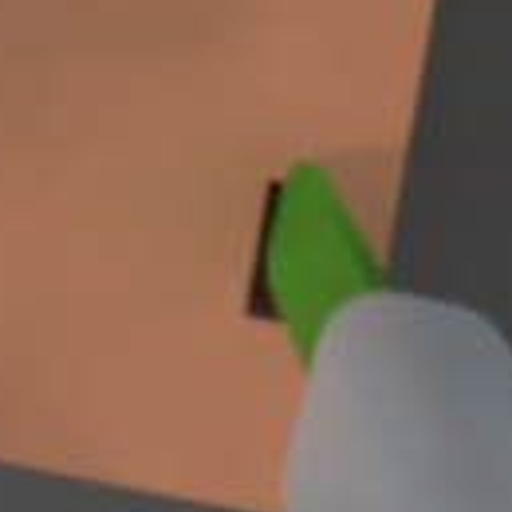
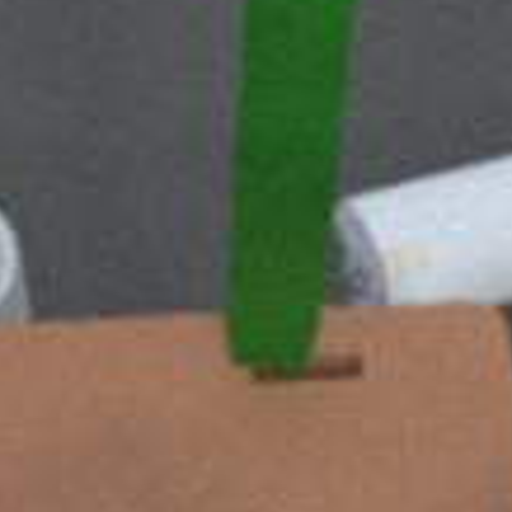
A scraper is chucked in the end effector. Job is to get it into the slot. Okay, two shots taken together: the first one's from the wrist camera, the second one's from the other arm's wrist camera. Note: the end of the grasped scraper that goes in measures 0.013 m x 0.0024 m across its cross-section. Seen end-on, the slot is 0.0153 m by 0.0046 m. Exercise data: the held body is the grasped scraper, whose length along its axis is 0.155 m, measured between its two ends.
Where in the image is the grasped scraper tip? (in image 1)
[285, 204]
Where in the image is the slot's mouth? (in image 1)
[276, 251]
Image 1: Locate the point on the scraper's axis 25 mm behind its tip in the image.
[314, 263]
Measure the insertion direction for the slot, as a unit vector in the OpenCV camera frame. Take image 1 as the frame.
[0.17, -0.06, 0.98]
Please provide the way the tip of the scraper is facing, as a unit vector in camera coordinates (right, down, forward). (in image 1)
[0.04, -0.20, 0.98]
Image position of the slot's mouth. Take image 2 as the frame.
[306, 368]
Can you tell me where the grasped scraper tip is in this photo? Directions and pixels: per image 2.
[268, 367]
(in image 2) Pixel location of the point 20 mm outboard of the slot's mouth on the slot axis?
[302, 264]
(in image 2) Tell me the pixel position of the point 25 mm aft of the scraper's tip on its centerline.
[281, 215]
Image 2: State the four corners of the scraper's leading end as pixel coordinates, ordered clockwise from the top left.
[231, 361], [304, 366], [304, 372], [231, 367]
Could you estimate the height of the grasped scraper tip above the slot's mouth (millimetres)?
0.8
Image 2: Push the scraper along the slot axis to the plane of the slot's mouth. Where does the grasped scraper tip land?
[268, 370]
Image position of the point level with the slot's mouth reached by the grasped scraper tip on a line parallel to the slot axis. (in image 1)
[285, 204]
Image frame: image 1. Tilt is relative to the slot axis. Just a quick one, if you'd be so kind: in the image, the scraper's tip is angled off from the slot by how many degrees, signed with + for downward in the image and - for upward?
-8°
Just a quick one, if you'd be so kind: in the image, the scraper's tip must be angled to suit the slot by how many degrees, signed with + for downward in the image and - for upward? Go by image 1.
+8°
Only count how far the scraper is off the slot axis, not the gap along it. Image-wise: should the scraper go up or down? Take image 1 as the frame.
Down
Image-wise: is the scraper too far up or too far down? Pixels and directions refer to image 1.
Too far up
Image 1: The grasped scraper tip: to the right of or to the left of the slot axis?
Right
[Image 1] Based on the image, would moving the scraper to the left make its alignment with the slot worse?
No
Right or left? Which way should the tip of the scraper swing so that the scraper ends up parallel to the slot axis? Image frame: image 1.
Right
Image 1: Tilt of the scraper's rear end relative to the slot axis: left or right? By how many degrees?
7° right
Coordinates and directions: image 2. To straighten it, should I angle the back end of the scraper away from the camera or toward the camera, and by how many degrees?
Toward the camera, 8 degrees
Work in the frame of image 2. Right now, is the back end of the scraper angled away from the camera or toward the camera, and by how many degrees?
Away from the camera, 8 degrees
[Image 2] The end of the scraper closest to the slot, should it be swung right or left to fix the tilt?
It should be swung right.
